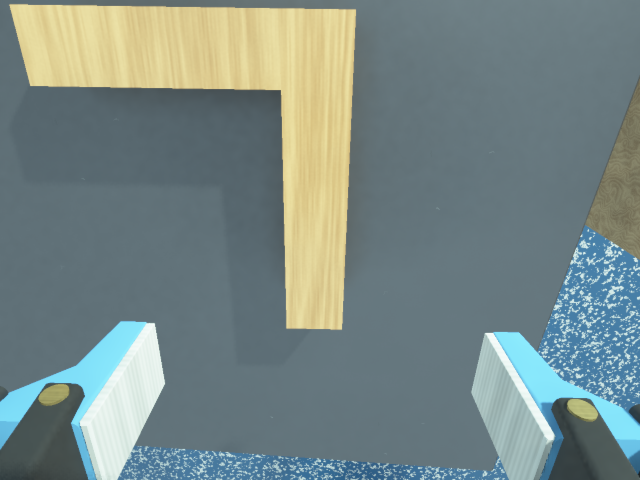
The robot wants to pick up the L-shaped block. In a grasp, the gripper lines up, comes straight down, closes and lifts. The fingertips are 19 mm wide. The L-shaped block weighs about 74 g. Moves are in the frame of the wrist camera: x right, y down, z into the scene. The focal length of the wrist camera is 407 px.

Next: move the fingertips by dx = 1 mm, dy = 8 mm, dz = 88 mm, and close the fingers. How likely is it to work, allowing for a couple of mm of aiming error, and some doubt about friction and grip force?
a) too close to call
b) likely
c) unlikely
a

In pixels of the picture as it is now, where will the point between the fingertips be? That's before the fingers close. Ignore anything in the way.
[321, 320]

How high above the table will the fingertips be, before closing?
10 mm

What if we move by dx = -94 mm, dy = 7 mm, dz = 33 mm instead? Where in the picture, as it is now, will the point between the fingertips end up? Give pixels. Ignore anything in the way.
[30, 350]

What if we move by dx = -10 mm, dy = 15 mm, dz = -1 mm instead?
[277, 420]
